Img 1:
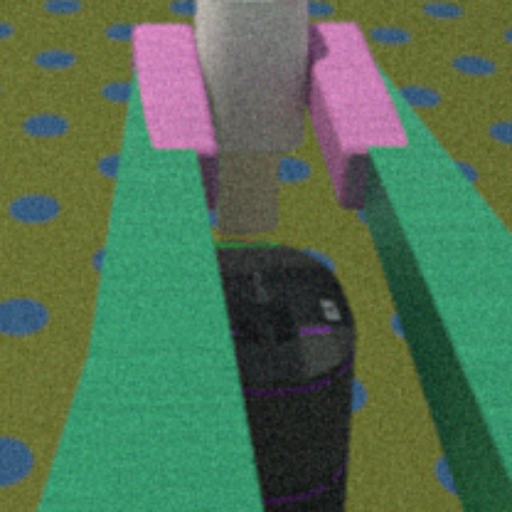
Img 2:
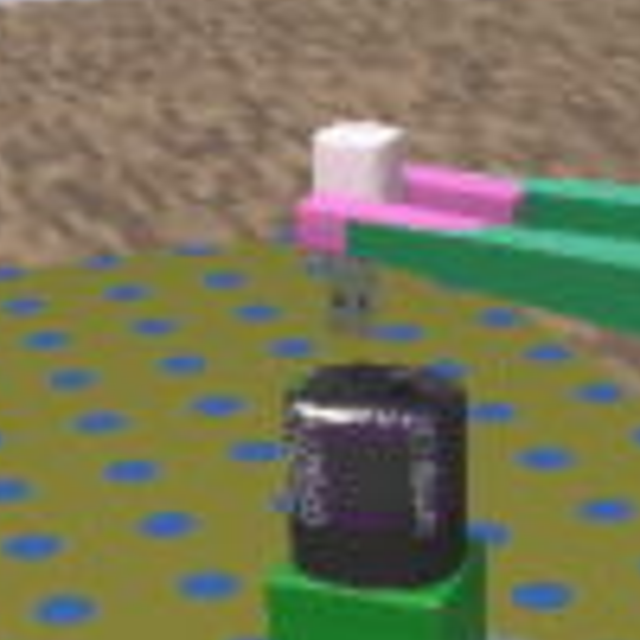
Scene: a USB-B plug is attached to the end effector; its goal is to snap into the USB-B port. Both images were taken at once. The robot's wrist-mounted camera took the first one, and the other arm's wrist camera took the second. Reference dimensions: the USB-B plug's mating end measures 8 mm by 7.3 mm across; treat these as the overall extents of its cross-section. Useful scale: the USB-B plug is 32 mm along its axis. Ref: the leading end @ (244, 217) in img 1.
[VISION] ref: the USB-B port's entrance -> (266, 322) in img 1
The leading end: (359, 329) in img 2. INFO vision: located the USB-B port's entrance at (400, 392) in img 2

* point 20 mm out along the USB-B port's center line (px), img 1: (272, 177)
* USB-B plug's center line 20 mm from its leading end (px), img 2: (357, 208)
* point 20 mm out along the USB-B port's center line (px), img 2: (399, 274)
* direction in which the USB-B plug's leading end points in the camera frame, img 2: [-0.01, 0.97, 0.25]
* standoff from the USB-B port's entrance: 10.9 mm
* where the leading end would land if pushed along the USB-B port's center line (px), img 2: (360, 393)
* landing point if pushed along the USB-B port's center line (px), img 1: (242, 293)

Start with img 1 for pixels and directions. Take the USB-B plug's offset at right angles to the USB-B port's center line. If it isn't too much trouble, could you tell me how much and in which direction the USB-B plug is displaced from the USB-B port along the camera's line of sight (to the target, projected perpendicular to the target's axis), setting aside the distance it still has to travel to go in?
5.5 mm away from the camera

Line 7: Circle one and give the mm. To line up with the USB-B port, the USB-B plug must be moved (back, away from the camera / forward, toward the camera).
Forward, toward the camera, 5.5 mm

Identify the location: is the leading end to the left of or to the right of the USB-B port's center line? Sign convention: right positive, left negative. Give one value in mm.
-3.2

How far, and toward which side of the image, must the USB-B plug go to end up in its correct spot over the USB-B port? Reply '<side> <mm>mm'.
right 3.2mm

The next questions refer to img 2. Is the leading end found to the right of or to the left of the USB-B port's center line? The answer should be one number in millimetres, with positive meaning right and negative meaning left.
-6.4

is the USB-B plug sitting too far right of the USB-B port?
no
